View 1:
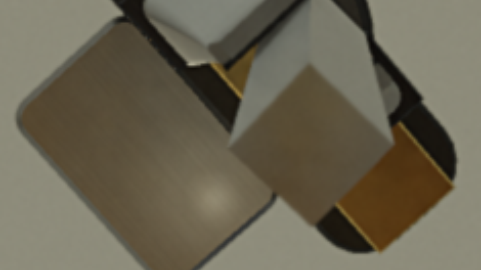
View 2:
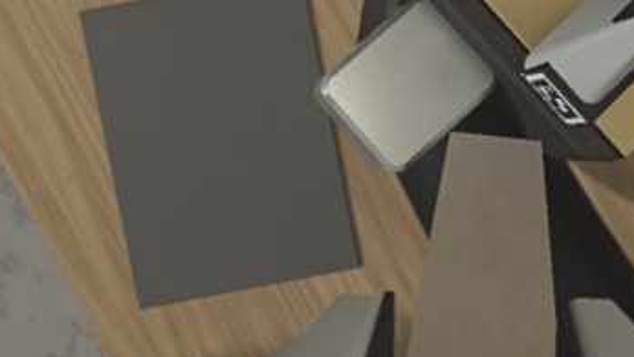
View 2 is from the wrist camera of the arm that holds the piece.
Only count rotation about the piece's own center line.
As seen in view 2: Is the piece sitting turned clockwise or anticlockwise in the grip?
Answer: clockwise
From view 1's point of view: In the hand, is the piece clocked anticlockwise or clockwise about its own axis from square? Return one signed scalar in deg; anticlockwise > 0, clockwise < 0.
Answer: 5
